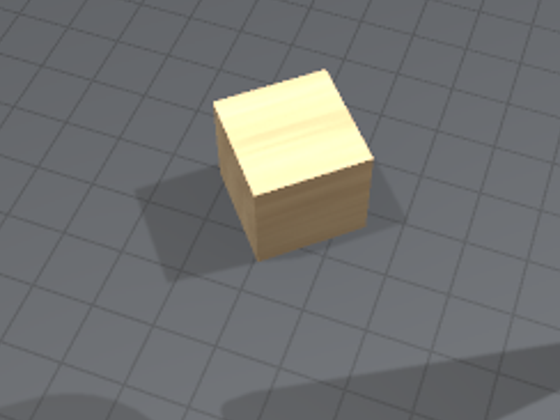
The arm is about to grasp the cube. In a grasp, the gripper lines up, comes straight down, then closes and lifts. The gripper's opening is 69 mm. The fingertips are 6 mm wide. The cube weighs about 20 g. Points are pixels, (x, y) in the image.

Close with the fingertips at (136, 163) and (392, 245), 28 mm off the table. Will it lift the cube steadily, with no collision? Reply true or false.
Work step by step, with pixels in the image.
Way in: clear.
The fingers overlap it by 4 mm from their tips.
They meet a corner or a slope.
That's too steep for friction to hold.
Answer: false
